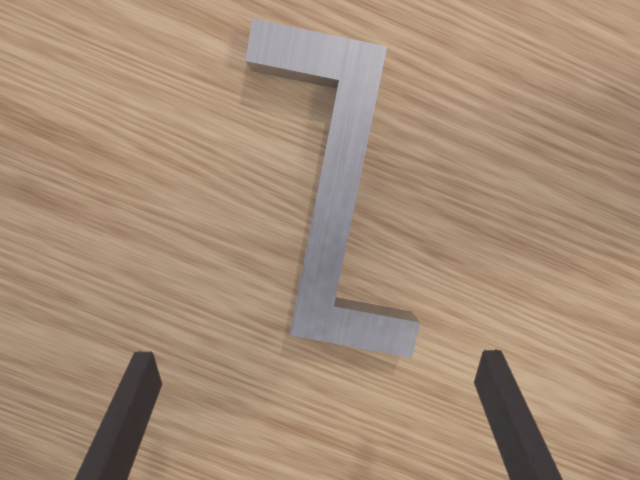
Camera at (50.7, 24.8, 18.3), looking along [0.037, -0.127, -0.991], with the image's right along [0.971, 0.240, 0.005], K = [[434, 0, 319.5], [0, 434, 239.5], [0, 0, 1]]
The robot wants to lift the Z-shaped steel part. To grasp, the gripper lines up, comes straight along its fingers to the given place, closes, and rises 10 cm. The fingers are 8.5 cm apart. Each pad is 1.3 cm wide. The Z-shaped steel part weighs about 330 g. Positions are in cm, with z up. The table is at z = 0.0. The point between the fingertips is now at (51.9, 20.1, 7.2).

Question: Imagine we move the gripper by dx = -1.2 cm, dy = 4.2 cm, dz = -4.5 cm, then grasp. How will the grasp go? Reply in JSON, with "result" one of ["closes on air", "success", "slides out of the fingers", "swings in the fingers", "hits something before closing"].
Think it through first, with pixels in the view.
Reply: Open fingertips: (194, 197) and (431, 196)
Their height above the table: 2.6 cm
Way in: clear.
Between the pads: nothing. They close 0.9 cm short of it.
Answer: {"result": "closes on air"}

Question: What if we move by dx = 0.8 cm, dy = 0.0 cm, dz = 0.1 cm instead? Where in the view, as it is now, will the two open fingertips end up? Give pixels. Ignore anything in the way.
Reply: (188, 373) and (506, 372)
